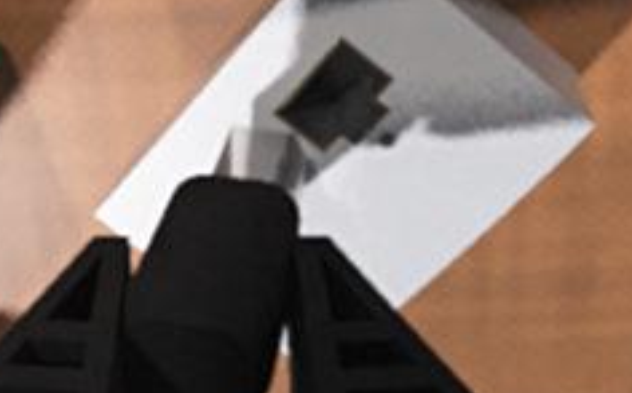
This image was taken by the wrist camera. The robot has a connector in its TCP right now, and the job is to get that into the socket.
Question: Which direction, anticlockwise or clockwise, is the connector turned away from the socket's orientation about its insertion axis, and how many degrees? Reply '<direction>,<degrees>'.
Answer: anticlockwise,36
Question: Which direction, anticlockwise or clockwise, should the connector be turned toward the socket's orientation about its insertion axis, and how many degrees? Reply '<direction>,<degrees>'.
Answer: clockwise,36
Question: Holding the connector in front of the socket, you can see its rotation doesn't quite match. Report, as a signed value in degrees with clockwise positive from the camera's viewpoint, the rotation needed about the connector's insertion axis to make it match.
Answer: +36 degrees
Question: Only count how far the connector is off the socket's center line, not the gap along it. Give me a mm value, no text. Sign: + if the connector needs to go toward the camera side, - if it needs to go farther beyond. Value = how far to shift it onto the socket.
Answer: 10.5
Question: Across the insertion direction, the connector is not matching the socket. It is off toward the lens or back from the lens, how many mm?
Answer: Back from the lens, 10.5 mm.
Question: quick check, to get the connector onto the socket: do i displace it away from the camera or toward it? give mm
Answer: toward the camera, 10.5 mm
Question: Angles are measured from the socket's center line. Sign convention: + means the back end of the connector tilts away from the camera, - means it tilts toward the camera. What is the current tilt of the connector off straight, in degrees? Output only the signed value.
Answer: +2
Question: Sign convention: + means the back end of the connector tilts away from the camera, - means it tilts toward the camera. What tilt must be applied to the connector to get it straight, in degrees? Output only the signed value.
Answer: -2
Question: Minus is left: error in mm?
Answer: -6.1 mm
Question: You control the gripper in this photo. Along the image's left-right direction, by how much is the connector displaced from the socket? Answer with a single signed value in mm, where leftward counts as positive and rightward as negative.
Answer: +6.1 mm
